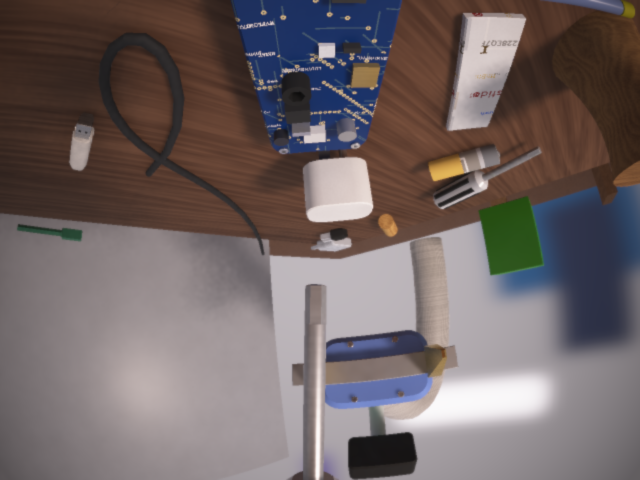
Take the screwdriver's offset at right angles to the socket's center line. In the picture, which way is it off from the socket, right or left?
right
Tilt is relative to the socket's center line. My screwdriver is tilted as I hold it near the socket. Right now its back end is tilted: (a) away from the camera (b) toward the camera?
b
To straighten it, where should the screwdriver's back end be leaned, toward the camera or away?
It should be leaned away from the camera.
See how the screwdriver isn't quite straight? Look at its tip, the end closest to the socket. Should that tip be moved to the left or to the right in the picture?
Left
